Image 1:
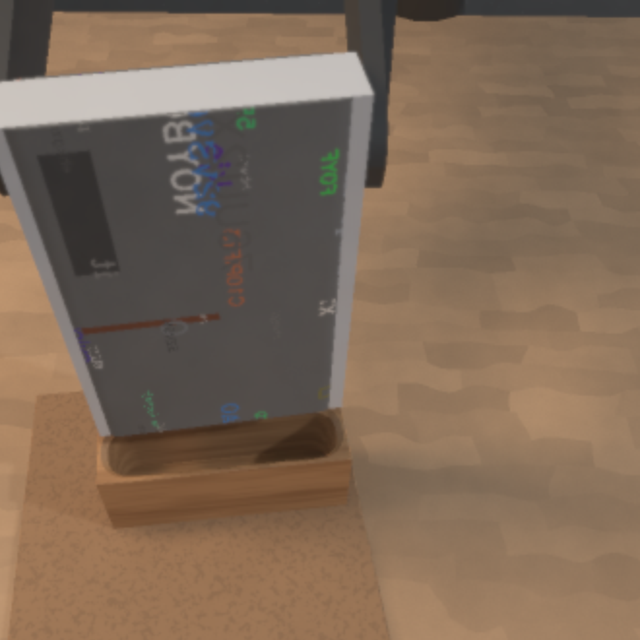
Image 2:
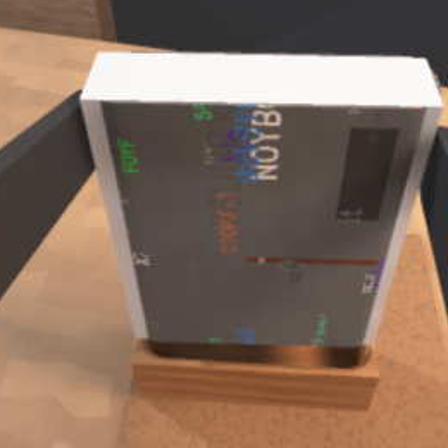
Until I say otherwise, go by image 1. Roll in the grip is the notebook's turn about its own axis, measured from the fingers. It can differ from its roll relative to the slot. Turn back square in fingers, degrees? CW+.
+7°
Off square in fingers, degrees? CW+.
-7°
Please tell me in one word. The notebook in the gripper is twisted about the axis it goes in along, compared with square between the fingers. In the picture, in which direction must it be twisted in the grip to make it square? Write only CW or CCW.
CW
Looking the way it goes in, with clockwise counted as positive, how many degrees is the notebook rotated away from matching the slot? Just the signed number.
-2
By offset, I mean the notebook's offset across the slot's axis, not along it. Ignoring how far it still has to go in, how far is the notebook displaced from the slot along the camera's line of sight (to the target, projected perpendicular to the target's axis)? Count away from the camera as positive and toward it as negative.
+3 mm
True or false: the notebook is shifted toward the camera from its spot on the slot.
False
